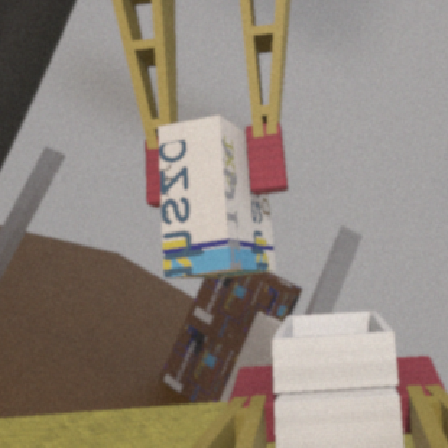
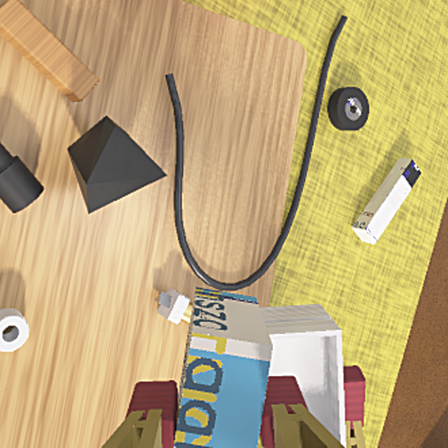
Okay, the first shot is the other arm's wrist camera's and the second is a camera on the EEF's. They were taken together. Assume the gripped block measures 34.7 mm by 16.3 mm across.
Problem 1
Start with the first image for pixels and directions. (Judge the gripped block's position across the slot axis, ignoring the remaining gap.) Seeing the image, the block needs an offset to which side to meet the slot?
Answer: The right
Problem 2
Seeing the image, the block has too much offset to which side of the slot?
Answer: The left
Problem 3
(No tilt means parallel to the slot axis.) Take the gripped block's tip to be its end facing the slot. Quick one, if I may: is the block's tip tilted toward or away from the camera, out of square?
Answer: Toward
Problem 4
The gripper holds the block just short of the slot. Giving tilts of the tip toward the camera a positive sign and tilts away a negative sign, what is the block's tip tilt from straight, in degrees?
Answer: +4°
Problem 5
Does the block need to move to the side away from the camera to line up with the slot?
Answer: No
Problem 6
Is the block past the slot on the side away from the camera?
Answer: Yes
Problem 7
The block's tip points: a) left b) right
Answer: b
